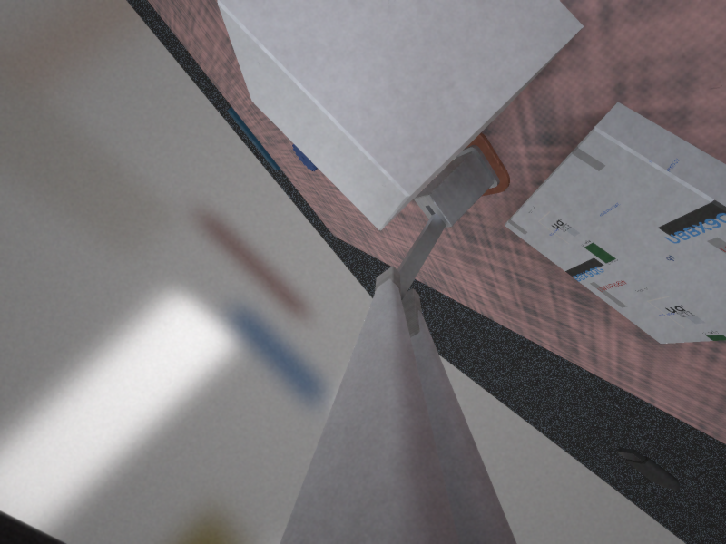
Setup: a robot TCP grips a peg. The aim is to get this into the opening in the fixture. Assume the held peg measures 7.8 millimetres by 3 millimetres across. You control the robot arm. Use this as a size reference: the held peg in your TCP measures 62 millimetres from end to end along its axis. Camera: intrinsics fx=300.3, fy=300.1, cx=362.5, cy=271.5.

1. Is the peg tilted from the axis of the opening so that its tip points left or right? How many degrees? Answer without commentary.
Left, 9 degrees
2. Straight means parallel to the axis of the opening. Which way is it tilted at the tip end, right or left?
left
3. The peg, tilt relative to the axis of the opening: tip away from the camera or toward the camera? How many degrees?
Away, 18 degrees
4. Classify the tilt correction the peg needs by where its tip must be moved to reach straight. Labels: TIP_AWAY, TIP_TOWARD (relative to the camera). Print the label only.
TIP_TOWARD
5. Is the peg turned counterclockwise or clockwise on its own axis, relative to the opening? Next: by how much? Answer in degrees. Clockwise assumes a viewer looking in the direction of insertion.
Hard to tell from this view: probably between 23 degrees clockwise and 6 degrees counterclockwise. A closer look or another angle would help.
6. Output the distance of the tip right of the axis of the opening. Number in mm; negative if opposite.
5
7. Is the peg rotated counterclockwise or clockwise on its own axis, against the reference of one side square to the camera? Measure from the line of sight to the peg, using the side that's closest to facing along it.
Clockwise
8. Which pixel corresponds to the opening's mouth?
(432, 212)
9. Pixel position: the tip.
(439, 220)
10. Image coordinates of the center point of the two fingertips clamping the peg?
(397, 286)
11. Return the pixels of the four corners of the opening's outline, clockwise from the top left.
(424, 206), (429, 205), (439, 219), (435, 219)
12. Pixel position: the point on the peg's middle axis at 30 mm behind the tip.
(411, 265)
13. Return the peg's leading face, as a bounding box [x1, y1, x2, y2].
[431, 213, 446, 226]
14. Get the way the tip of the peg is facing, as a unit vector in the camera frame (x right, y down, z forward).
[0.51, -0.73, 0.46]
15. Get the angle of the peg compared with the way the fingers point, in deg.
40 degrees
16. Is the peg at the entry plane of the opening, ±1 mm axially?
Yes
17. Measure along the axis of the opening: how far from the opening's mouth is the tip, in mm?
1 mm
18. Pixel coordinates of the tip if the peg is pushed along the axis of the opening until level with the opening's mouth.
(440, 218)
